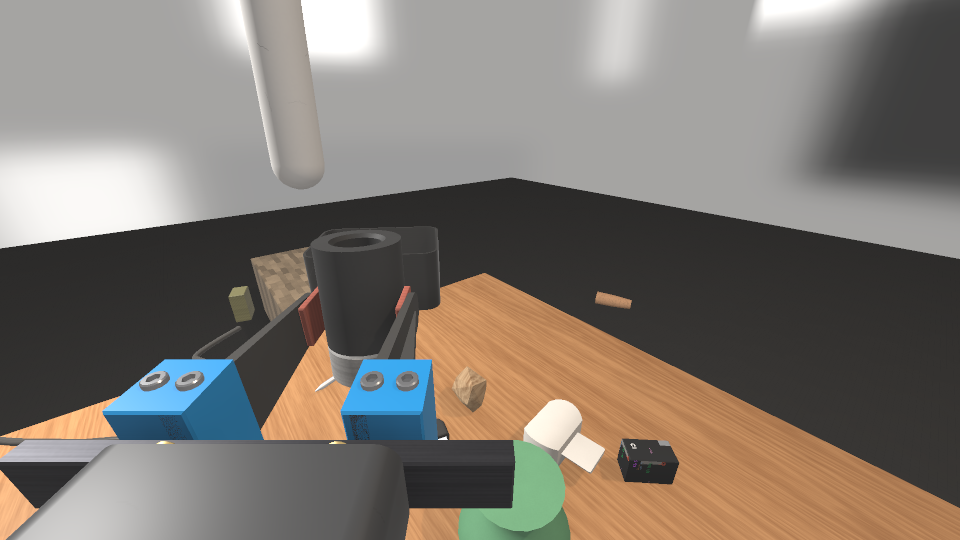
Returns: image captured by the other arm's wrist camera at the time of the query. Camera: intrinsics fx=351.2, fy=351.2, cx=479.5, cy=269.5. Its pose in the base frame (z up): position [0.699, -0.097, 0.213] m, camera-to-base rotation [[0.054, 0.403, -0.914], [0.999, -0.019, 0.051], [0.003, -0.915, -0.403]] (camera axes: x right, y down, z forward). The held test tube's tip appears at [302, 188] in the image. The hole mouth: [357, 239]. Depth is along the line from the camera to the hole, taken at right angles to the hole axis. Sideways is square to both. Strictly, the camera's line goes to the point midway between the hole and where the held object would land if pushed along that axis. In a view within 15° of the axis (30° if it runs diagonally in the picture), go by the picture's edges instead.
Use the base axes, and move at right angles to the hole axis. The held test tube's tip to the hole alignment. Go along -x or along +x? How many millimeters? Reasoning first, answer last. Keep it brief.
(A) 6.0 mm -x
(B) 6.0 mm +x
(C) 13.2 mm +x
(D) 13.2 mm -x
Move right ≈ 15.2 mm, along [-0.34, 0.94, -0.02]
Move farther from the camera ≈ 0.9 mm, along [-0.94, -0.34, -0.06]
x: 15.2 × -0.34 + 0.9 × -0.94 = -6.0 mm
=> A
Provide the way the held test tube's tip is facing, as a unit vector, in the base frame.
[0.07, 0.00, -1.00]
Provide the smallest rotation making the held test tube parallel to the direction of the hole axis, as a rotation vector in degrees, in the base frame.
[0, 0, 0]
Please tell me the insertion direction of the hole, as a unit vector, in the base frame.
[0.07, 0.00, -1.00]
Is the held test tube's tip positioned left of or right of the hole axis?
Left
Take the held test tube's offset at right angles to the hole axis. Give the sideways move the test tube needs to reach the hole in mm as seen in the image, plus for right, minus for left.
+15.2 mm
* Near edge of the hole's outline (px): [359, 245]
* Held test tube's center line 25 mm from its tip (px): [288, 105]
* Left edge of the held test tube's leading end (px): [297, 189]
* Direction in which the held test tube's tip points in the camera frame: [0.00, 0.94, 0.34]
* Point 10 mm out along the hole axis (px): [354, 212]
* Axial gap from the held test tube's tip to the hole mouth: 19.2 mm
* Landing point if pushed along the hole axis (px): [312, 244]
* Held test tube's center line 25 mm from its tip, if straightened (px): [288, 105]
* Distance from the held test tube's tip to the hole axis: 15.2 mm
